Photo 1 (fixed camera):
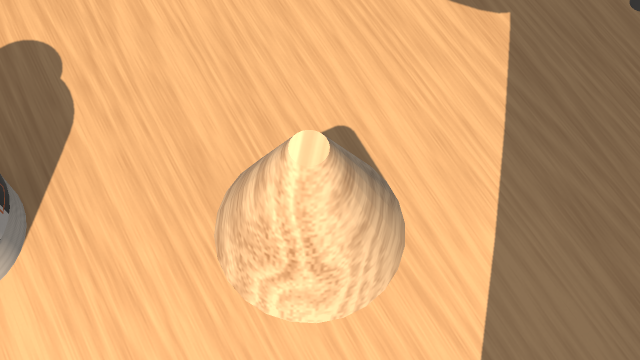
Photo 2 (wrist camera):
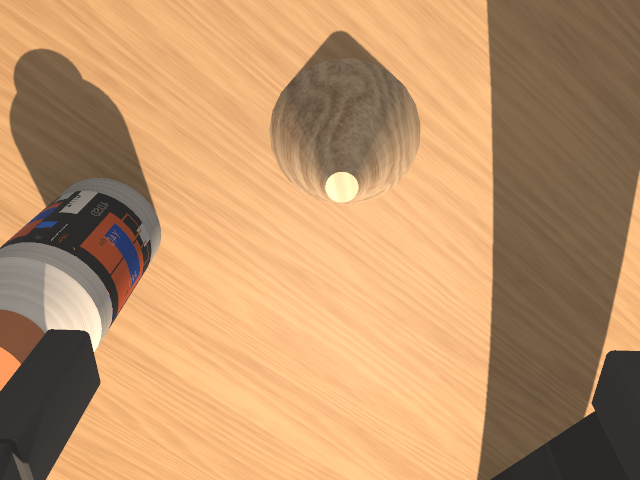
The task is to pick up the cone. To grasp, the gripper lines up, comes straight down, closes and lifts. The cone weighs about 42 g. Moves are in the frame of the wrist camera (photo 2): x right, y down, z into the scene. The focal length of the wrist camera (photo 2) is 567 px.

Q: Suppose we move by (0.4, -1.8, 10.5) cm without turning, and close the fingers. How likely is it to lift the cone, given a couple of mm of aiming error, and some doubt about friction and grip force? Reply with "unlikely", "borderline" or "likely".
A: unlikely

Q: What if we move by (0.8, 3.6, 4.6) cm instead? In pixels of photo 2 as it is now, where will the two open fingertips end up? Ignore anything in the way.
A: (189, 449) and (546, 466)
